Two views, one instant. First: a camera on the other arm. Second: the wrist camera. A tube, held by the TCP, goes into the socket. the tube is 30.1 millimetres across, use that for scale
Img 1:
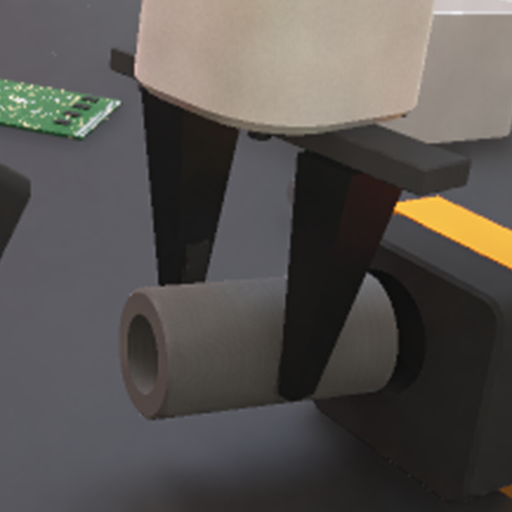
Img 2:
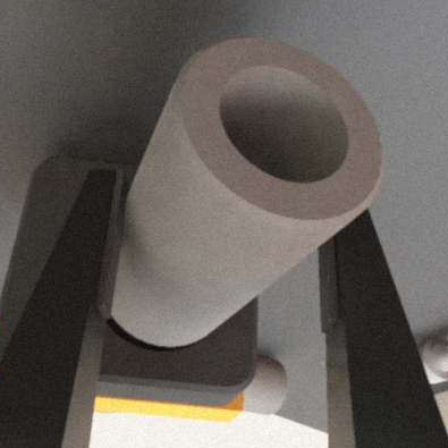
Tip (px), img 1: (362, 331)
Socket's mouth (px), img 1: (379, 331)
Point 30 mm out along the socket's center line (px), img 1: (287, 352)
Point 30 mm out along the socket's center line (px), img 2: (173, 224)
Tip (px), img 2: (167, 278)
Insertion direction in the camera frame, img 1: [0.81, -0.08, 0.58]
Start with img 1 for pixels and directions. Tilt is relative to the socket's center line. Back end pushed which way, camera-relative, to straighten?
Toward the camera.
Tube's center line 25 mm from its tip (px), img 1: (274, 340)
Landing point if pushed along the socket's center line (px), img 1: (378, 327)
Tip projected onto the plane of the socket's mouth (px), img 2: (165, 286)
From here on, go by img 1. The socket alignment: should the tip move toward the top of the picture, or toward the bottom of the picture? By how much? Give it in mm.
1.0 mm down
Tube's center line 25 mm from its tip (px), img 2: (202, 231)
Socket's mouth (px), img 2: (163, 282)
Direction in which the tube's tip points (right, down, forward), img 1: [0.91, -0.02, 0.42]
